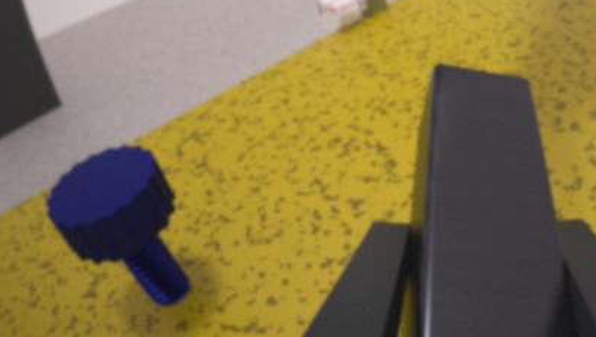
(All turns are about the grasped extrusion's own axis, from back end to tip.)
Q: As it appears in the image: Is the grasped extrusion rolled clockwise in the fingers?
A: Yes
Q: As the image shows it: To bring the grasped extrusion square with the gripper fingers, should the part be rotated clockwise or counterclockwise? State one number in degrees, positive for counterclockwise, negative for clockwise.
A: 13
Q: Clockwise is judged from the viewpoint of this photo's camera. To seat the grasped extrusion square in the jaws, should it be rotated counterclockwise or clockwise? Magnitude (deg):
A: Counterclockwise, 13°
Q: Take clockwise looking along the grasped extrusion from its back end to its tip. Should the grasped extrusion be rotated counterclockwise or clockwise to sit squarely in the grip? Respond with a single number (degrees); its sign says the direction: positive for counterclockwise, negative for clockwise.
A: 13
